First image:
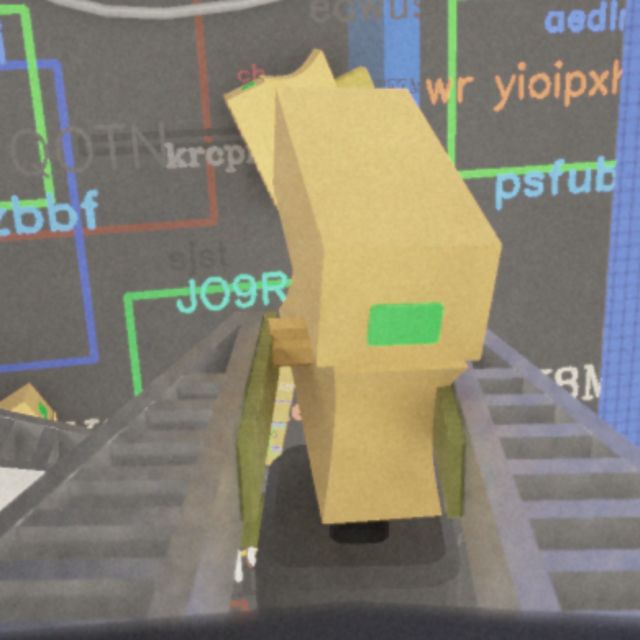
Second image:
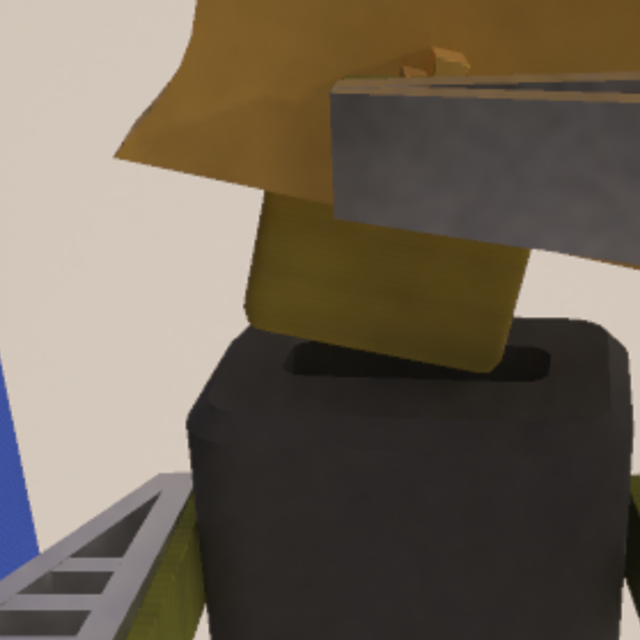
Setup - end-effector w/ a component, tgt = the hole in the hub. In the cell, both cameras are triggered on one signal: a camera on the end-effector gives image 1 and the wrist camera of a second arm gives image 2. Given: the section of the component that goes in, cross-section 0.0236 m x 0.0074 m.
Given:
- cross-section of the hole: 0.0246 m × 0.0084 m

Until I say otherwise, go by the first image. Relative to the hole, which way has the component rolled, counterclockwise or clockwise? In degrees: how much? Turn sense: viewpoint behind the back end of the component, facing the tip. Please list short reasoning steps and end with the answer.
Across its tip, its midline runs from (320, 468) to (365, 465)
Matched to the hole, that would run from (320, 466) to (366, 468)
So it's rolled about 10° counterclockwise
Answer: counterclockwise, 10 degrees

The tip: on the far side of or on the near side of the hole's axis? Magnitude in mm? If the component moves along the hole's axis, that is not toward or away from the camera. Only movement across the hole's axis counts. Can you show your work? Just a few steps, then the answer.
The first image: tip at (343, 467), hole at (358, 497)
The second image: tip at (370, 338), hole at (417, 360)
Let g be the gap along the axis, d the offset away from the first image's camera, and s the offset to the right in the first image
s ≈ -2.2 mm
In the first image it looks 4.6 mm out along the axis: 0.86 g + 0.5 d = 4.6
In the second image it looks -4.2 mm across the axis (right is positive): -0.99 d + 0.11 s = -4.2
Solving: g = 3.0 mm, d = 4.0 mm
Answer: far side, 4.0 mm

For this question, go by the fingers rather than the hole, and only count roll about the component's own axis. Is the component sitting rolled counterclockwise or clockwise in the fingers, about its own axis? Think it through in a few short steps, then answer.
Across its tip, its midline runs from (320, 468) to (365, 465)
Square in the fingers, that would run from (320, 466) to (366, 468)
So it's rolled about 9° counterclockwise
Answer: counterclockwise

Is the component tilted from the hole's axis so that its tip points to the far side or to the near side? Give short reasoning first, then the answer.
If it were straight, the component would be seen about 61° from end-on
It's seen about 48° from end-on
Its back end leans 61 - 48 = 13° to the near side, so its tip points to the far side
Answer: far side

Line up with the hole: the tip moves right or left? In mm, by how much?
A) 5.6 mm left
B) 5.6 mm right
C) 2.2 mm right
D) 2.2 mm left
C
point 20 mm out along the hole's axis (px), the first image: (356, 374)
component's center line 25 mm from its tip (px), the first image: (356, 331)
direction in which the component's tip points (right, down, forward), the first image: [-0.07, 0.82, 0.57]
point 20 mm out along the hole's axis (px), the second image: (413, 146)
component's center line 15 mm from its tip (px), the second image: (407, 177)
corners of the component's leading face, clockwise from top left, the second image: (250, 302), (485, 348), (494, 375), (246, 327)
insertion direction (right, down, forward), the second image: [0.02, 0.88, 0.48]
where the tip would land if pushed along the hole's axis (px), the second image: (371, 368)
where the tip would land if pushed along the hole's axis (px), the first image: (343, 484)
